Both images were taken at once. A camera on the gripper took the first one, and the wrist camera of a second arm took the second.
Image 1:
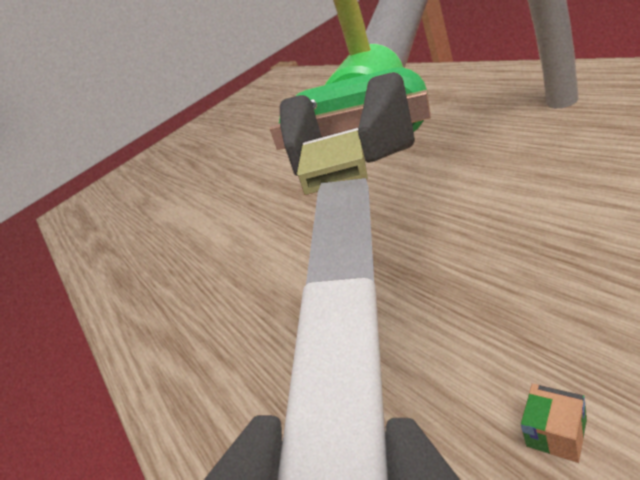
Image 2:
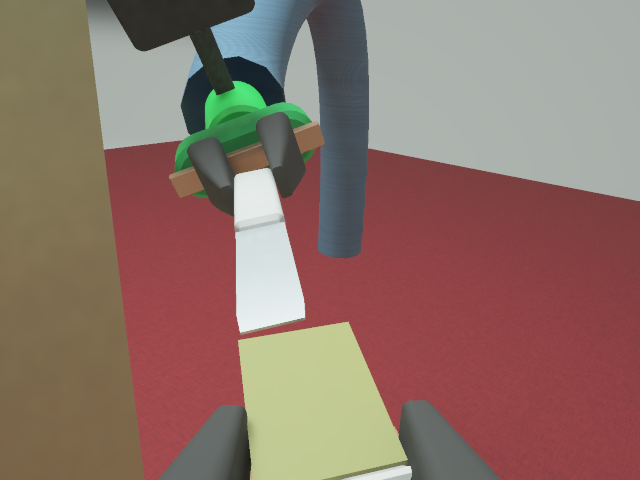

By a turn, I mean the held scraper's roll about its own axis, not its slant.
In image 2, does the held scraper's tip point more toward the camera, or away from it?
toward
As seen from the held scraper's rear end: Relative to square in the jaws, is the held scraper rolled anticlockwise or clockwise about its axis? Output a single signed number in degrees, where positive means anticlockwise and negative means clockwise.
+8
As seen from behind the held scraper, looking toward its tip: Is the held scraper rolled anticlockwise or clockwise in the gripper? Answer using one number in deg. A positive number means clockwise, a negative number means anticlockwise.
-8
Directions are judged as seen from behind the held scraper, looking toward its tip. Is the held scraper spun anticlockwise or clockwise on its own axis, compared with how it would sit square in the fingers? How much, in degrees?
anticlockwise, 8°
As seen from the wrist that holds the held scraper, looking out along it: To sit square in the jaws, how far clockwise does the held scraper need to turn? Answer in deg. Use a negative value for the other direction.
+8
